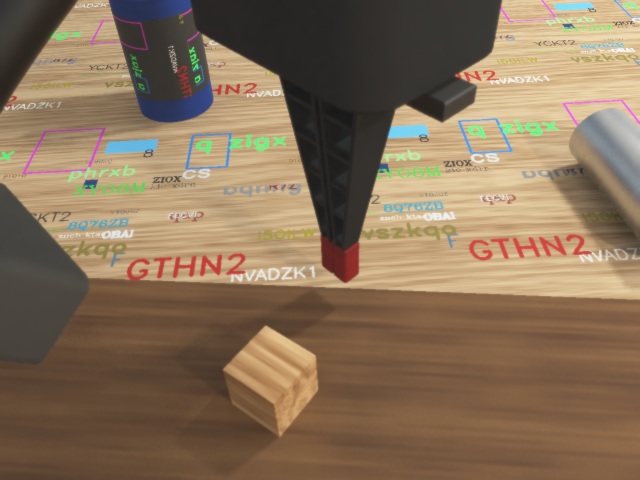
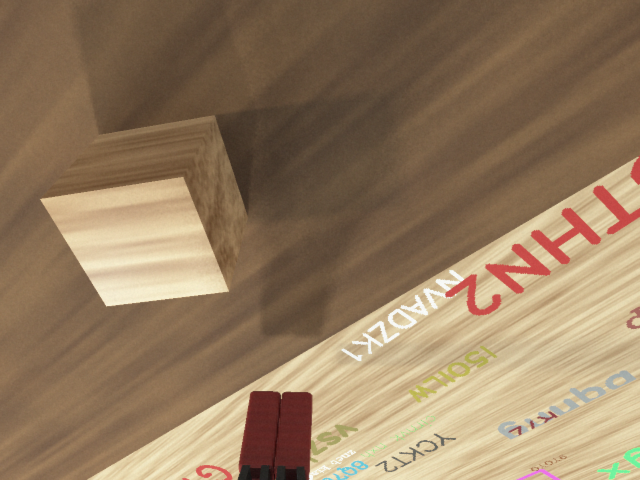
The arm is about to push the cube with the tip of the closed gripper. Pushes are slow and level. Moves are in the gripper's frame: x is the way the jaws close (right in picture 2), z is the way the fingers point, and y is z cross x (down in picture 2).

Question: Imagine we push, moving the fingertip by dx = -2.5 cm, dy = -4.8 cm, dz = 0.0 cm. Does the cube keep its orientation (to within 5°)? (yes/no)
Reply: no

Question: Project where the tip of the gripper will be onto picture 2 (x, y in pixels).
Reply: [136, 240]

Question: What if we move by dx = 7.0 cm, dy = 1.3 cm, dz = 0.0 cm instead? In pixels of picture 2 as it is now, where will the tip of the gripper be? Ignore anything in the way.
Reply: [553, 437]

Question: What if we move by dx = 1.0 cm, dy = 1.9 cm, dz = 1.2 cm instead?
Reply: [322, 406]

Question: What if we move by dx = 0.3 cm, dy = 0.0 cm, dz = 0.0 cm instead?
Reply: [293, 401]

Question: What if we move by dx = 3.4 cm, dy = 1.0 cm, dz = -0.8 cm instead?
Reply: [421, 459]
